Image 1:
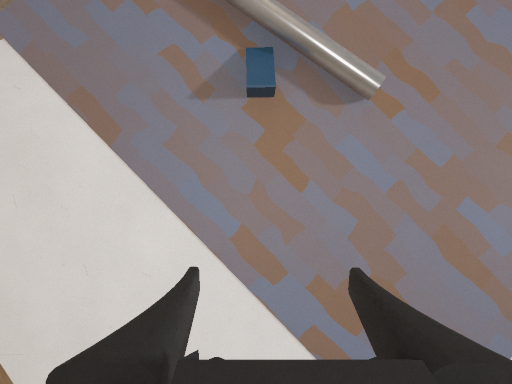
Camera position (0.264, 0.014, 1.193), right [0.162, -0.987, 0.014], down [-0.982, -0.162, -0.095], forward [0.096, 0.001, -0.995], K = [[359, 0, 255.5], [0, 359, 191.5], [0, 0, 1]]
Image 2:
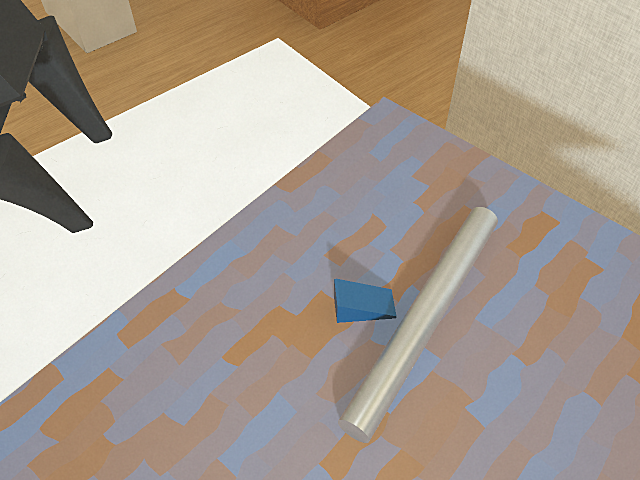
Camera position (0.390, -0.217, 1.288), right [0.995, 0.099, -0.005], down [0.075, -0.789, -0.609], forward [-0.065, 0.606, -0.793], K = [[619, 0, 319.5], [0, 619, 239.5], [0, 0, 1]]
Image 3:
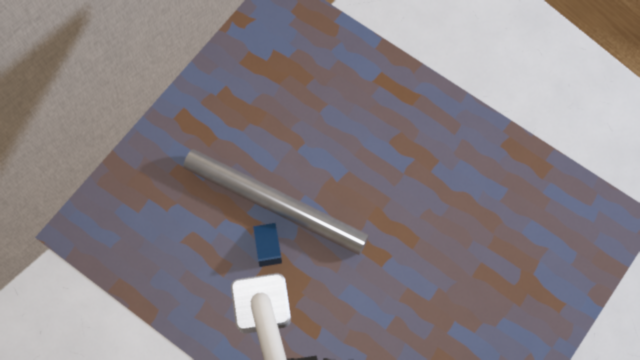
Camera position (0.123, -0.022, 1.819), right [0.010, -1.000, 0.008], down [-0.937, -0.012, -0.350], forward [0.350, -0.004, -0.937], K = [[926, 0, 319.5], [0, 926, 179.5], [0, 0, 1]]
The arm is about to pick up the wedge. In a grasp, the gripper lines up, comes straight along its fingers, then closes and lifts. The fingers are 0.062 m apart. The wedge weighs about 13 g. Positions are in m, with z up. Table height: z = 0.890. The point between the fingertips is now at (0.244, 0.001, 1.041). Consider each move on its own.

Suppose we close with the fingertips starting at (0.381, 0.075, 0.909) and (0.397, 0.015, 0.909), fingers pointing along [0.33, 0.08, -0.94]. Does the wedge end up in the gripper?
No

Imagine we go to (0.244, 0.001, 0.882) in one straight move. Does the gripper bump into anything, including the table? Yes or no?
Yes

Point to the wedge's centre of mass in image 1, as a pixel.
(260, 75)

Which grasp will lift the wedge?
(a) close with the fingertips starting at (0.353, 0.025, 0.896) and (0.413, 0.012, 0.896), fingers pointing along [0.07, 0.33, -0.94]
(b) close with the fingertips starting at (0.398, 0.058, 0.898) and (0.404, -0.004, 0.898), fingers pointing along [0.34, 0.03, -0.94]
(b)

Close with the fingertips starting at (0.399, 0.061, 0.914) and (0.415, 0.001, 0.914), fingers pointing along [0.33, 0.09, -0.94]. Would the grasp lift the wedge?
No

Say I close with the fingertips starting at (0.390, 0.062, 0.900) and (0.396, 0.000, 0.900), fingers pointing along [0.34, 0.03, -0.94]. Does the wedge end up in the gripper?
Yes

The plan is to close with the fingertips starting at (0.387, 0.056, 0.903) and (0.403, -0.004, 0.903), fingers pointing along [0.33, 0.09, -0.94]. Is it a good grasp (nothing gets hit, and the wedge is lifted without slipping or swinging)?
Yes

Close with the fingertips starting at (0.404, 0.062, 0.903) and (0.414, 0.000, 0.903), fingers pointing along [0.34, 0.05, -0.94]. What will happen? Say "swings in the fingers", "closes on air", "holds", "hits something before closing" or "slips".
hits something before closing

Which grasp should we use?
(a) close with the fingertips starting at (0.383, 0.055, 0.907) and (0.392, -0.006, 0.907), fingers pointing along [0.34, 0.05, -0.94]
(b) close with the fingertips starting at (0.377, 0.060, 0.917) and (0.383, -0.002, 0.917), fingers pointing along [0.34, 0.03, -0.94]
(a)

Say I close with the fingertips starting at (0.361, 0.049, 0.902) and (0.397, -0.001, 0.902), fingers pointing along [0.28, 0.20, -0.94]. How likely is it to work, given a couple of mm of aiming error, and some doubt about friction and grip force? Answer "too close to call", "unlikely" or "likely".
too close to call
